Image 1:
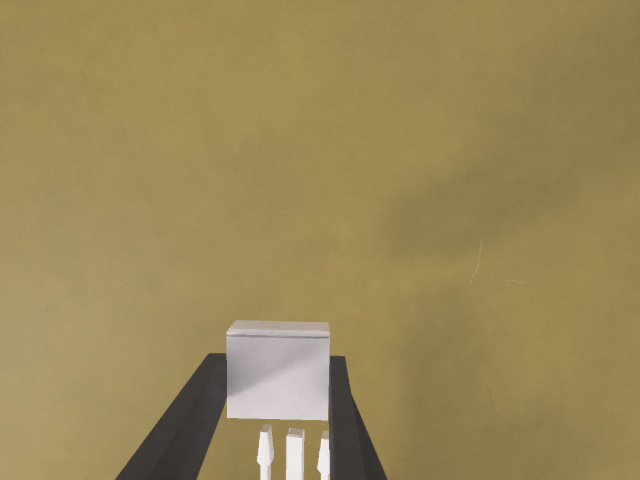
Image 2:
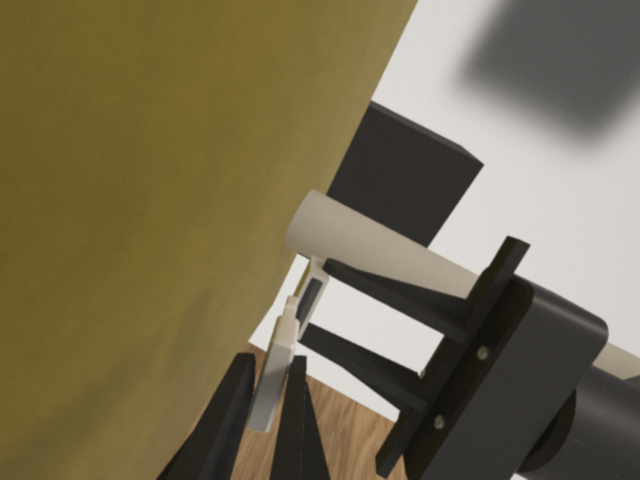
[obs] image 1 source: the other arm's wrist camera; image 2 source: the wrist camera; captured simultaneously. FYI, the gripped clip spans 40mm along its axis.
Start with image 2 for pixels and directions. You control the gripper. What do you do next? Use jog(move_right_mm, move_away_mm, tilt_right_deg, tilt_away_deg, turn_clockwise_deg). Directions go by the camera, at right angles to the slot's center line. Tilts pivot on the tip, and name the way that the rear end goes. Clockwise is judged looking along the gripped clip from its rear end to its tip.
jog(6.3, -3.3, 0, 0, 8)
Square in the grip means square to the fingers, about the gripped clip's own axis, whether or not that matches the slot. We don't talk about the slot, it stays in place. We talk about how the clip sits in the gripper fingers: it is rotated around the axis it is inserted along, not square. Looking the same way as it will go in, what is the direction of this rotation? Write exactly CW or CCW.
CW
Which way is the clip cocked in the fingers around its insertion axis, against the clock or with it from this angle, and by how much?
With the clock, 15°
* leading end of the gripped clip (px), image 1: (295, 431)
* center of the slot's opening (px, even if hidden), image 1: (279, 410)
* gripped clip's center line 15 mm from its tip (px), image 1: (295, 474)
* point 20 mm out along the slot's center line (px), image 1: (278, 471)
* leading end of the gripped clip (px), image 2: (285, 322)
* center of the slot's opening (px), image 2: (304, 306)
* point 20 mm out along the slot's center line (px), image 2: (301, 329)
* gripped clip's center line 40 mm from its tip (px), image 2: (268, 389)
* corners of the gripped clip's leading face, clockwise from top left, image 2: (288, 294), (298, 297), (282, 349), (272, 346)
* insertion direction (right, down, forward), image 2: [0.01, -0.21, 0.98]
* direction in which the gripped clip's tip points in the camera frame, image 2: [0.01, -0.21, 0.98]
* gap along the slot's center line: 10.5 mm
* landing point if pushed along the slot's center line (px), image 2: (288, 311)
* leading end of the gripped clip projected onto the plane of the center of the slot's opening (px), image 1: (296, 400)
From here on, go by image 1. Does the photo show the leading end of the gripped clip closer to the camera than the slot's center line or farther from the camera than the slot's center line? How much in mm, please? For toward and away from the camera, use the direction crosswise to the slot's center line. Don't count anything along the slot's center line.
farther, 4.9 mm
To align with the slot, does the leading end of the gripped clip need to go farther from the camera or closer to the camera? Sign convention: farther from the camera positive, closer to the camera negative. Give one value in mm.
-4.9
